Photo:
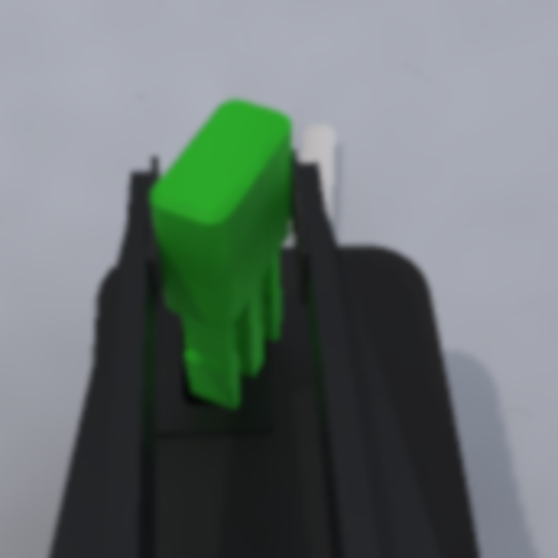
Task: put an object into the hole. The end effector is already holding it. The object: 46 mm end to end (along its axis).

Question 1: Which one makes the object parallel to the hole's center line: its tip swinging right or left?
Left
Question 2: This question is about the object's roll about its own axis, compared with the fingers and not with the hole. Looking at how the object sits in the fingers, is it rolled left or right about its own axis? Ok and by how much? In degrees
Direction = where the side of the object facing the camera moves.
29 degrees left
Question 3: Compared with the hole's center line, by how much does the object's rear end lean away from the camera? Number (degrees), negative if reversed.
1
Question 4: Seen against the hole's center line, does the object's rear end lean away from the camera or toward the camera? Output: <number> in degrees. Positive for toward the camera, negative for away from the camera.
-1
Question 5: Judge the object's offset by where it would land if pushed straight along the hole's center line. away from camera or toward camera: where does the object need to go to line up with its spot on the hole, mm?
away from camera, 2 mm
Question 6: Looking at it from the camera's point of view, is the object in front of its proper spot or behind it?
front
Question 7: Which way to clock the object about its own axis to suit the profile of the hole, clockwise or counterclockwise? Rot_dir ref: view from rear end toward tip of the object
Counterclockwise
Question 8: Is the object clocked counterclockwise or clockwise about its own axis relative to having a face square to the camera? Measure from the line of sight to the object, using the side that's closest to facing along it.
Clockwise
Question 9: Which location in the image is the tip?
(236, 362)
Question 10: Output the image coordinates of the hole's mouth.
(210, 353)
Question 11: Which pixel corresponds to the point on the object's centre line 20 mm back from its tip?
(231, 283)
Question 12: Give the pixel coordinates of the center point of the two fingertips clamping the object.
(225, 178)
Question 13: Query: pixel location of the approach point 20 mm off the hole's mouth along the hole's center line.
(208, 276)
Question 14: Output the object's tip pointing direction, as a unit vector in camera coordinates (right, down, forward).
[0.02, 0.69, 0.72]
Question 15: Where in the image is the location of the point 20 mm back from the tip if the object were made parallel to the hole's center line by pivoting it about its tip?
(237, 285)
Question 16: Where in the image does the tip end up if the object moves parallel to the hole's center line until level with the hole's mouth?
(236, 363)
